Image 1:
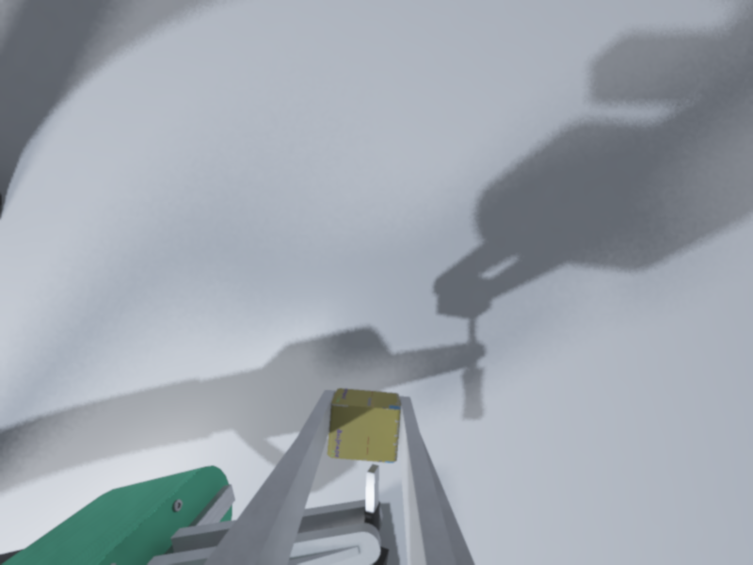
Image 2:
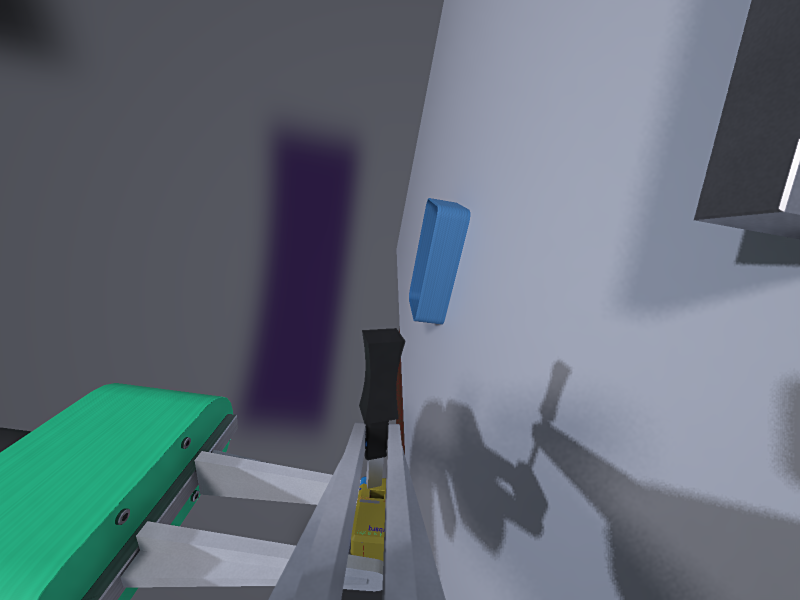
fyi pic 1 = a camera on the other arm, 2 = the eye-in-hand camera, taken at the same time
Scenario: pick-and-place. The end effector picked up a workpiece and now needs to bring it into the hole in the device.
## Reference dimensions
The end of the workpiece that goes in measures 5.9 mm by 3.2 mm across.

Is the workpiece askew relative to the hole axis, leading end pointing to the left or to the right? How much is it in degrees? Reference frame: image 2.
Left, 1°

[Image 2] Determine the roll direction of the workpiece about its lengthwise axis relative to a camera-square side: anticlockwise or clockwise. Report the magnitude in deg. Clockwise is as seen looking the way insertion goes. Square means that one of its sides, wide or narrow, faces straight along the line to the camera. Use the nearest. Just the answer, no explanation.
Anticlockwise, 16°

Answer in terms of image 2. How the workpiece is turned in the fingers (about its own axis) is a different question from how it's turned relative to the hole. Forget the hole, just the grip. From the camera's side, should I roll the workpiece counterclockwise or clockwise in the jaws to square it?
clockwise

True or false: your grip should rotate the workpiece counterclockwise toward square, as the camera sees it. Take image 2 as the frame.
False

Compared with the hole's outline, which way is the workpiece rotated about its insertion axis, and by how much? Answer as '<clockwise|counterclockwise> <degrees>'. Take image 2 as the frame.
counterclockwise 20

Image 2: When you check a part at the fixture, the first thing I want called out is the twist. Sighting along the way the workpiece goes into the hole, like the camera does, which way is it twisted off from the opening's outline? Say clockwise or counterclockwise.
counterclockwise

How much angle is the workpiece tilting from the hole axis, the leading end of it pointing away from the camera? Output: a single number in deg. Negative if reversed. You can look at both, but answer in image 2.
-3

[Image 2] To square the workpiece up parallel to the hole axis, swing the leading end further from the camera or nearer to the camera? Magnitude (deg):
Further, 3°
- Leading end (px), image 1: (373, 468)
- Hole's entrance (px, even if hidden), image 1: (374, 452)
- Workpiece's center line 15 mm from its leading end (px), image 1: (372, 505)
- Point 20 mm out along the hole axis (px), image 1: (370, 501)
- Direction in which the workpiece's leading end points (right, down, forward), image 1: [0.02, -1.00, 0.00]
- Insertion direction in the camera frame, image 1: [0.08, -1.00, 0.01]
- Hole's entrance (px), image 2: (376, 493)
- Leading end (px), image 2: (373, 484)
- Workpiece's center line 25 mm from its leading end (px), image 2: (376, 436)
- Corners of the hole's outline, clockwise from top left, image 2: (370, 489), (384, 490), (383, 498), (368, 497)
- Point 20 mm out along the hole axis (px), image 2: (378, 459)
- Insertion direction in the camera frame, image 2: [-0.06, 0.93, 0.37]
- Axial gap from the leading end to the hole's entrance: 6 mm
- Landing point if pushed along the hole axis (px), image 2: (373, 493)
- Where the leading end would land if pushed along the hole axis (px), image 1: (374, 454)
